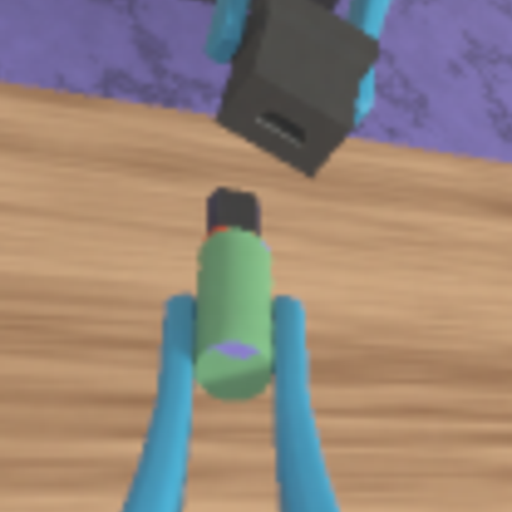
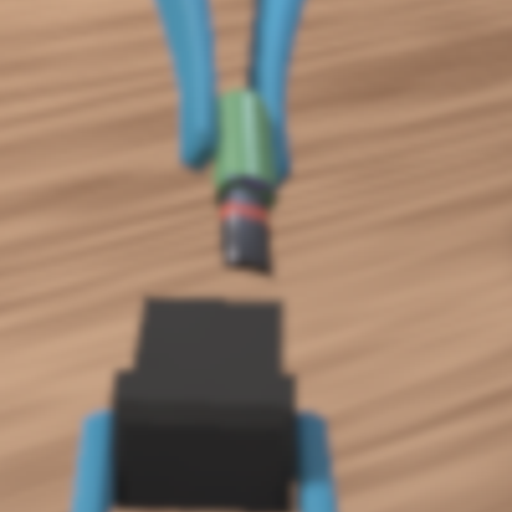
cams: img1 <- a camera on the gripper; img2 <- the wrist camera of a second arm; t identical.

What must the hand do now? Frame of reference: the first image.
Tilt the held component's back end 8 degrees left and 10 degrees to the far side, pivoting on its tip. Roll it 18 degrees clockwise, as seen from its back end. Shift the held component 0.4 cm right and 0.1 cm to the far side. Then guide it straight in.
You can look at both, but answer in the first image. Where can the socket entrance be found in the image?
(282, 126)
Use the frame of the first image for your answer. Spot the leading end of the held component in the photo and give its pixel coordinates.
(235, 195)
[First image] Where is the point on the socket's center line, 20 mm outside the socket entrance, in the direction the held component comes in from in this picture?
(260, 220)
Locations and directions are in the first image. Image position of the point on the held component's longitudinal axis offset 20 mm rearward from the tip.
(234, 288)
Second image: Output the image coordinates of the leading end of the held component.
(250, 267)
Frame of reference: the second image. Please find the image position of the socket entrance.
(213, 338)
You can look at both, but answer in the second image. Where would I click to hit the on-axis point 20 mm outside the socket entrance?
(221, 252)
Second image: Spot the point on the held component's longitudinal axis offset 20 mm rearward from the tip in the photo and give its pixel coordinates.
(244, 171)
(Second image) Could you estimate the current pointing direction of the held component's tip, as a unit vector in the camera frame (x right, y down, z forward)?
[0.02, 0.51, -0.86]
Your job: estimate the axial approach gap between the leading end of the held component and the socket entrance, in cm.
1.8
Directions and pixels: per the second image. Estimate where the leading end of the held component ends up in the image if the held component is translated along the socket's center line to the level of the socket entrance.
(246, 344)
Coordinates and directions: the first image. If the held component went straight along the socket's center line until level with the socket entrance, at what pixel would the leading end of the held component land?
(257, 115)
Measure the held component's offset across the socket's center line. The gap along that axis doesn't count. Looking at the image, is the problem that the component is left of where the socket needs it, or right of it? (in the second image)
It's right of it.
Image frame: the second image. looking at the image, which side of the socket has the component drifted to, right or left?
right
